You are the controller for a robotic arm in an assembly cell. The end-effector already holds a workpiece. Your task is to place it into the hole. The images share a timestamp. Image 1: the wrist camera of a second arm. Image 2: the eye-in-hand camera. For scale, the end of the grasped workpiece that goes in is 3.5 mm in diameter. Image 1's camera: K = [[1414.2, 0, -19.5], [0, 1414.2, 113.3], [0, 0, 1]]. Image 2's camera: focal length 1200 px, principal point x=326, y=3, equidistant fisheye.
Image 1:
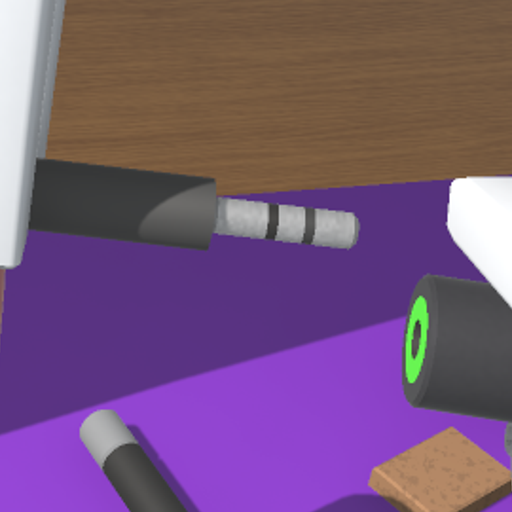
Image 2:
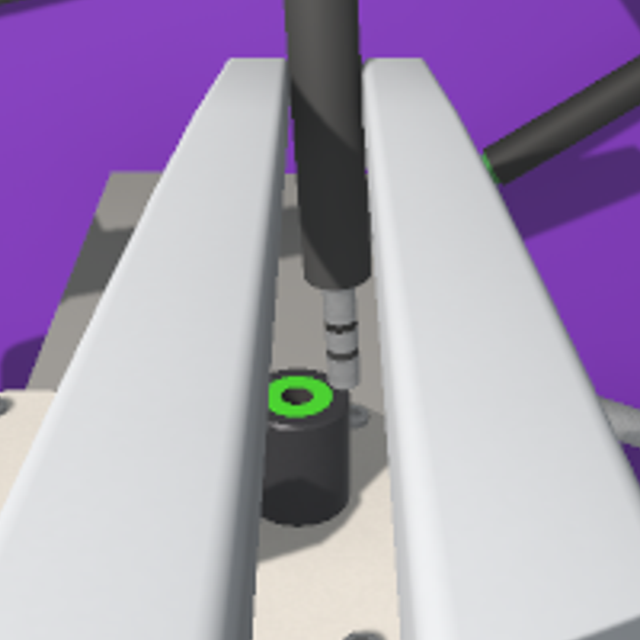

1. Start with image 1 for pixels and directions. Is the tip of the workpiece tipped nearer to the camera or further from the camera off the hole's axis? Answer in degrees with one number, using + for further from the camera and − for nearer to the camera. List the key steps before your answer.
If it were straight, the workpiece would be seen about 81° from end-on
It's seen about 78° from end-on
Its back end leans 81 - 78 = 3° nearer to the camera, so its tip points further from the camera
=> +3

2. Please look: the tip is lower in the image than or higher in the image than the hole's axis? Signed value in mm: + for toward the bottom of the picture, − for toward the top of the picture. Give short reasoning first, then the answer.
Tip at x=355, y=231, hole at x=416, y=339
Gap along the axis ≈ 6.8 mm
Pushed straight in, it lands at x=428, y=242
Its miss has a component of 98.1 px toward the top of the picture
Scale that way ≈ 10.53 px/mm
Offset = 98.1 / 10.53 = 9.3 mm
=> -9.3

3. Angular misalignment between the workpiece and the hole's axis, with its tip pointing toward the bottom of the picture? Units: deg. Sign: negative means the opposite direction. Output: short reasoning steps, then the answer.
Tip at x=355, y=231
30 mm back along its center line: x=45, y=195
If it were straight, that would be at x=47, y=186
The difference has a component of 9.5 px toward the bottom of the picture
At about 10.23 px/mm, that's 9.5 / 10.23 = 0.9 mm
Its back end leans asin(0.9 / 30) = 2° that way, so its tip points toward the top of the picture
=> -2

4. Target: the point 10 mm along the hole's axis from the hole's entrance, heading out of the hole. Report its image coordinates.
x=310, y=323

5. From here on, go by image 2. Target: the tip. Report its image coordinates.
x=344, y=384

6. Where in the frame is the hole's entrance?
x=297, y=396

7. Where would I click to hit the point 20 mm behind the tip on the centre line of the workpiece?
x=334, y=222

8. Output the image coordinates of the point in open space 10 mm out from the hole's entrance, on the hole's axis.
x=296, y=324

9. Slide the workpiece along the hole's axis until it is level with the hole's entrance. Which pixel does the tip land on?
x=344, y=434
